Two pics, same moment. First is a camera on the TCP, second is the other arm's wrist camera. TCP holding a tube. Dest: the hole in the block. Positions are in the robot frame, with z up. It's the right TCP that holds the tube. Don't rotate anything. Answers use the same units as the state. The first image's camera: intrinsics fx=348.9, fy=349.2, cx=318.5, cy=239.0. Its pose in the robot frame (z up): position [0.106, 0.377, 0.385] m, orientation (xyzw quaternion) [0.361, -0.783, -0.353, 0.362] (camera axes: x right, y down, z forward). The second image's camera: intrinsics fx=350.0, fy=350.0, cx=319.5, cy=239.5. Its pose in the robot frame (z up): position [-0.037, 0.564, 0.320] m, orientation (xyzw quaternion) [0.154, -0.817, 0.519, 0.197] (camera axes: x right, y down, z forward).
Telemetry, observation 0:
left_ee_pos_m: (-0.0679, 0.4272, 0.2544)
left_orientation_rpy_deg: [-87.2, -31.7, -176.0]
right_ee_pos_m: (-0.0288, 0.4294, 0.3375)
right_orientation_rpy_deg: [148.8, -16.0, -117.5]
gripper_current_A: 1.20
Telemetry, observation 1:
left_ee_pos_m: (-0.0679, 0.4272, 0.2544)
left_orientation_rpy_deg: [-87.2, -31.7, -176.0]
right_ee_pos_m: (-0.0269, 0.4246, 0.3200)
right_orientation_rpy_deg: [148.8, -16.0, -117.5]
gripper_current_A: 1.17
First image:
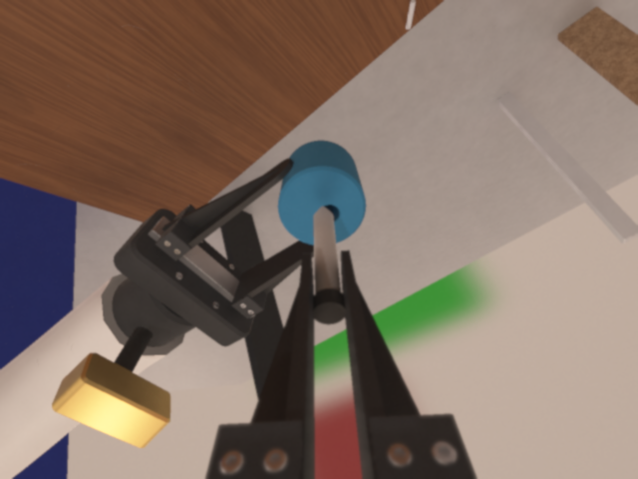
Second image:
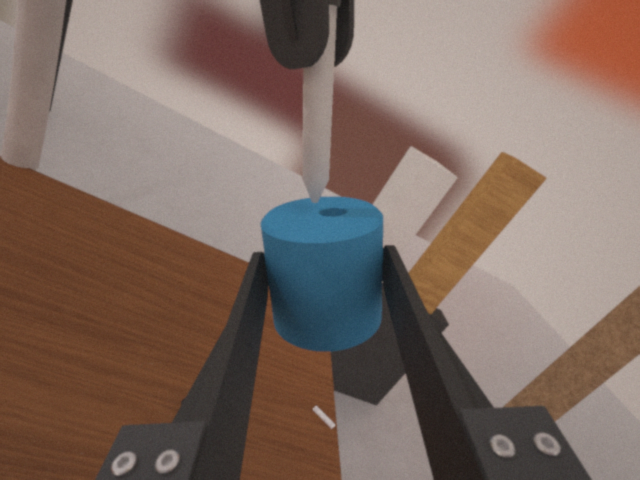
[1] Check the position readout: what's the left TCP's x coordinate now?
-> -0.0679
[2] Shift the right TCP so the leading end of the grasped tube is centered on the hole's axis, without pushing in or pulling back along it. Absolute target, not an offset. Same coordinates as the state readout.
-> (-0.0331, 0.4246, 0.3239)
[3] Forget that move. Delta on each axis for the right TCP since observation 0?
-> (0.0019, -0.0048, -0.0175)
